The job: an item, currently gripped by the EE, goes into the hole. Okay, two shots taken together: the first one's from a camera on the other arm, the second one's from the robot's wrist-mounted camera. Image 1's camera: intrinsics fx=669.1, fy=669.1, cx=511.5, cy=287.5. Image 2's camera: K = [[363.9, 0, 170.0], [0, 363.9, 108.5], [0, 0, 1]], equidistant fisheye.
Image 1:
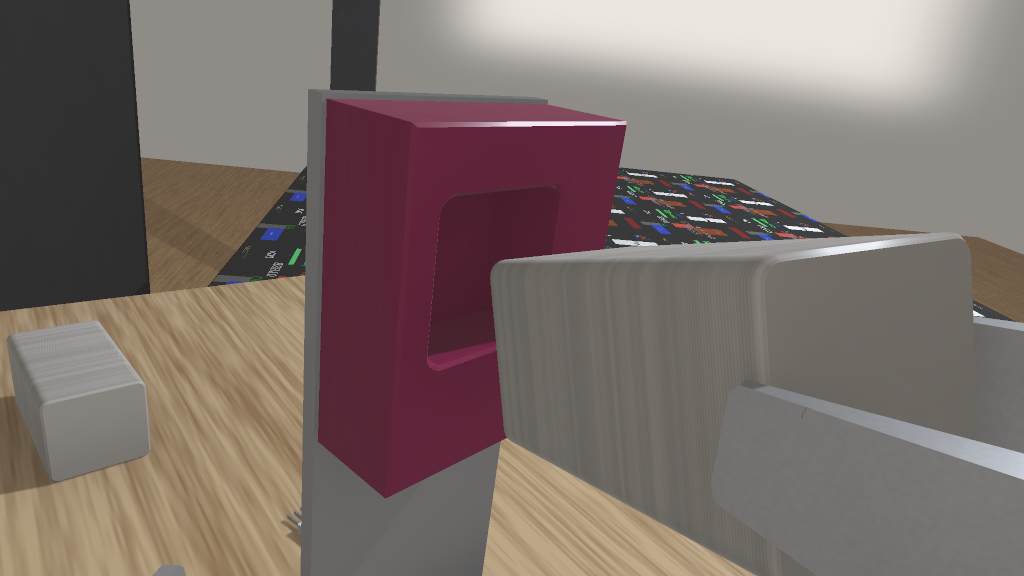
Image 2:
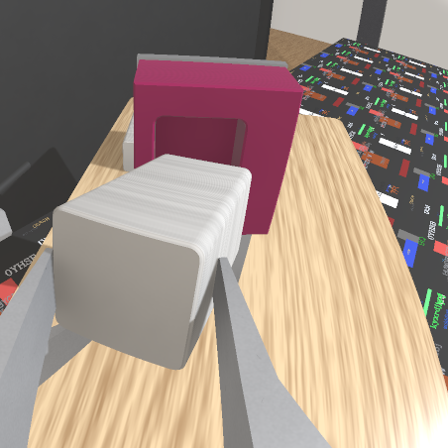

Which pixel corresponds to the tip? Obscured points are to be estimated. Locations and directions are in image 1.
(575, 340)

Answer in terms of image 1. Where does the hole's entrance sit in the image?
(499, 274)

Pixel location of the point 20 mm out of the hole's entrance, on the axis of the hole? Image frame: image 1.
(559, 300)

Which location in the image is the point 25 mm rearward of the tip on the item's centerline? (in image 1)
(639, 353)

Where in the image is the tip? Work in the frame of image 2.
(199, 205)

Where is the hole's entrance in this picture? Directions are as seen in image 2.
(197, 157)

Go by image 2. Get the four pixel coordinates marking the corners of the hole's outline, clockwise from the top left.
(154, 117), (247, 120), (235, 192), (153, 190)

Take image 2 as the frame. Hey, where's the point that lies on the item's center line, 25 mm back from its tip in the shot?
(181, 225)

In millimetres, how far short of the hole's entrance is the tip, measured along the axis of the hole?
26.5 mm

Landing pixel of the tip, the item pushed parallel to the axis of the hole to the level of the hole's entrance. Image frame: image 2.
(196, 170)

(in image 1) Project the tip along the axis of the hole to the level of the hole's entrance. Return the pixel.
(495, 302)

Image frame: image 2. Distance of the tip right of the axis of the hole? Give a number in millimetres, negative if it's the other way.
-1.4

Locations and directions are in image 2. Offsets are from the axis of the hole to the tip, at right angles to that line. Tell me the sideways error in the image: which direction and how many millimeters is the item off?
Left, 1.4 mm

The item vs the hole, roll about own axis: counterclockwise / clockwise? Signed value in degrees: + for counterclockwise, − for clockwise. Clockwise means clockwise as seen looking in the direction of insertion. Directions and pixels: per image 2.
0

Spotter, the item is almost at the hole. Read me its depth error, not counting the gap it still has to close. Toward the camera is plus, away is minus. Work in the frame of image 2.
-7.8 mm

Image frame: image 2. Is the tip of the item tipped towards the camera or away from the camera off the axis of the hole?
Away
